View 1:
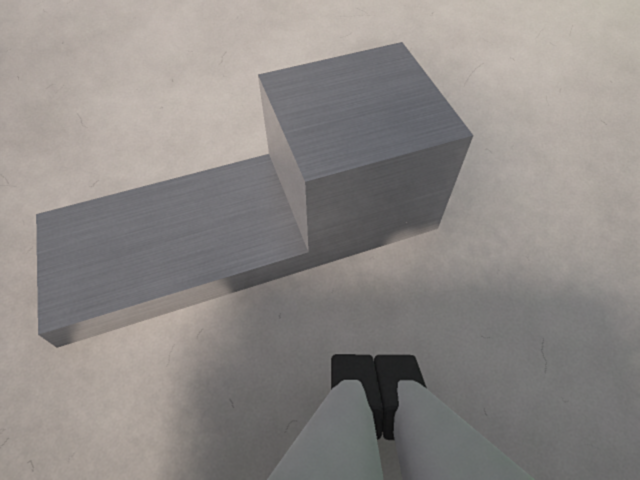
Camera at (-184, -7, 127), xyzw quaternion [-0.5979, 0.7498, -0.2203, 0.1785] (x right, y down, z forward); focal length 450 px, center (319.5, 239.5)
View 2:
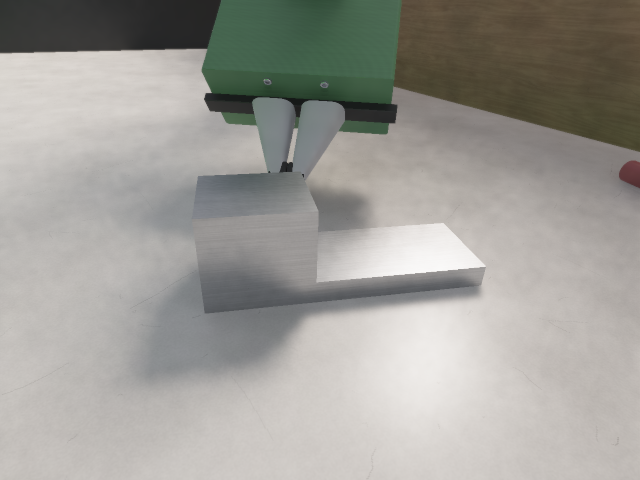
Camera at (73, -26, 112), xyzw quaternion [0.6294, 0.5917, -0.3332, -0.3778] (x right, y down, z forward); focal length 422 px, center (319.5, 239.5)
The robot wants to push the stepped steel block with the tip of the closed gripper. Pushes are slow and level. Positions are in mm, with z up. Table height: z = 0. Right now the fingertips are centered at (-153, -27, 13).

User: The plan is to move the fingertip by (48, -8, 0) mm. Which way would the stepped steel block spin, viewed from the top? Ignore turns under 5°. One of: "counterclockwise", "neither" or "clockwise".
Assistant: counterclockwise
